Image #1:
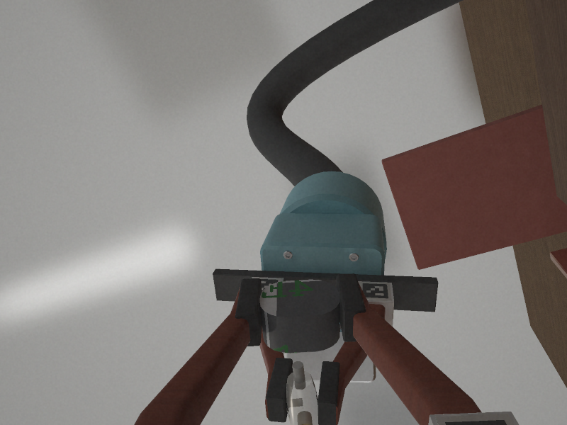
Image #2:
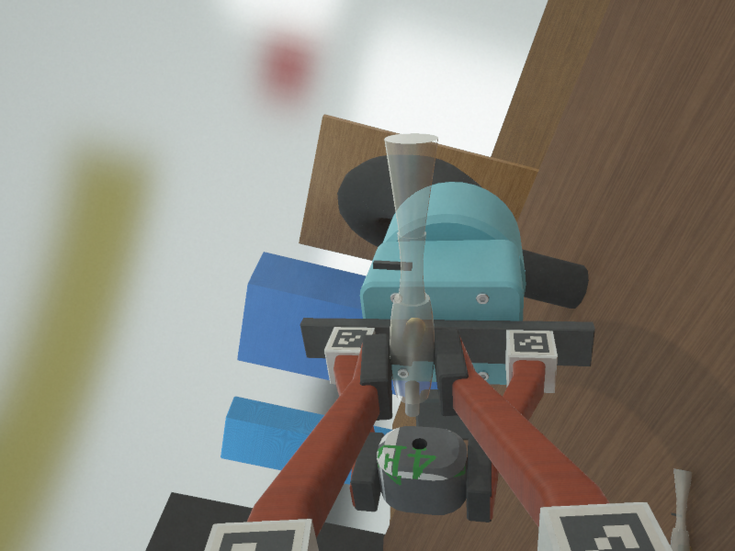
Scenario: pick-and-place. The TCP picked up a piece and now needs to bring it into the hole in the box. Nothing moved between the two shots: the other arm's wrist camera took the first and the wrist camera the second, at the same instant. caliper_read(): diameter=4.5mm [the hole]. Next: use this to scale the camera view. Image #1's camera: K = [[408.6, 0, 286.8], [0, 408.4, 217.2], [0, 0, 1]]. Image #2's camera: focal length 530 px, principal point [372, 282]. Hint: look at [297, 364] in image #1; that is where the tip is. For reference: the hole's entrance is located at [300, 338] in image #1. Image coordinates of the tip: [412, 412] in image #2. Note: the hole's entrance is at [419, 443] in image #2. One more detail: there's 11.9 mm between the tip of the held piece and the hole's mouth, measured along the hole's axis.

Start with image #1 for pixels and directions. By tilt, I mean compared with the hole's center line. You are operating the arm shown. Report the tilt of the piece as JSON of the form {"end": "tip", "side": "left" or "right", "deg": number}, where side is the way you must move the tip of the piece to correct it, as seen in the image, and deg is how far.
{"end": "tip", "side": "right", "deg": 3.2}
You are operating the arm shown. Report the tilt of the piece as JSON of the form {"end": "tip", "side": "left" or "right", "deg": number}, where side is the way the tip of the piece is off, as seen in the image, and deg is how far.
{"end": "tip", "side": "left", "deg": 3.2}
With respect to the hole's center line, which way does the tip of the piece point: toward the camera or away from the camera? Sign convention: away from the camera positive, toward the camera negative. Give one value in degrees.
2.4
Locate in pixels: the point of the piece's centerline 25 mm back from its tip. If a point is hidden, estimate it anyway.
[304, 418]
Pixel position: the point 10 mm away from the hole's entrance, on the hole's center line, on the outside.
[301, 360]
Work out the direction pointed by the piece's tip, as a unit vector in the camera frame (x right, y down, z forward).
[-0.11, -0.93, -0.36]
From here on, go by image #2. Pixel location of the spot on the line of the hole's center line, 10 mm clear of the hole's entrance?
[417, 417]
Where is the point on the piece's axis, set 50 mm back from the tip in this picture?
[411, 246]
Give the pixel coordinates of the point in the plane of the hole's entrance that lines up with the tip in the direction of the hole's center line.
[415, 444]
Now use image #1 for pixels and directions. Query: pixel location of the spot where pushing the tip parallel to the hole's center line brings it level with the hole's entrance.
[296, 337]
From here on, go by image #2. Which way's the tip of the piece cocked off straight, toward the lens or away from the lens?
Toward
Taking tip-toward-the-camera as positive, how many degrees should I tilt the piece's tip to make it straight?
-1.8 degrees
